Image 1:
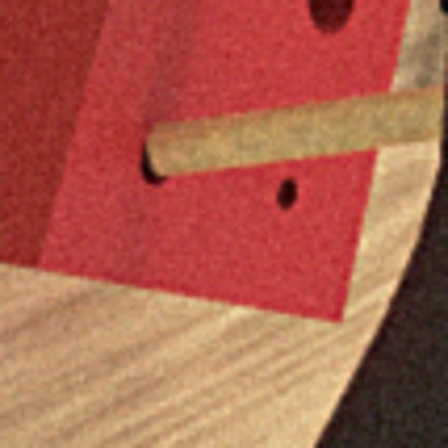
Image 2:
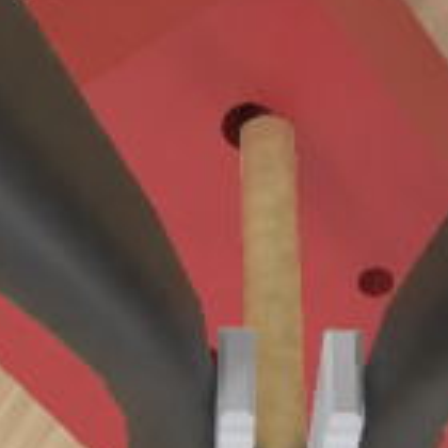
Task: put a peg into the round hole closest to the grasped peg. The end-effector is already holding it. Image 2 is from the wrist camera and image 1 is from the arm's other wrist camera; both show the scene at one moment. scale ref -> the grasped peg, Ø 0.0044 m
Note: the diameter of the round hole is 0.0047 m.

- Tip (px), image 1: [157, 150]
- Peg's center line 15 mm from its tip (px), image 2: [271, 282]
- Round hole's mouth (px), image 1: [159, 158]
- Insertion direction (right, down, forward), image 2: [-0.04, -0.73, 0.69]
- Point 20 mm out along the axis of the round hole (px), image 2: [253, 280]
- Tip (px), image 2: [266, 129]
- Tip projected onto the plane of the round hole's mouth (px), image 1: [151, 149]
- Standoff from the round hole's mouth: 1 mm
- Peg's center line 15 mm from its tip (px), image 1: [318, 128]
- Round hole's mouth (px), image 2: [249, 127]
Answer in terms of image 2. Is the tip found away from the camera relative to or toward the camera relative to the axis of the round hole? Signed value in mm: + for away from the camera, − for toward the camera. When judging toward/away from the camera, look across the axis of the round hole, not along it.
0
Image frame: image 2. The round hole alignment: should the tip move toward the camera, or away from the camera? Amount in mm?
0 mm
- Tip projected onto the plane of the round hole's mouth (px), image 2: [266, 124]
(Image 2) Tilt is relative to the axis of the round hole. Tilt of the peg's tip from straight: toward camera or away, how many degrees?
Toward, 17°
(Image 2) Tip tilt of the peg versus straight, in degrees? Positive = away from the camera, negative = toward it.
-17°
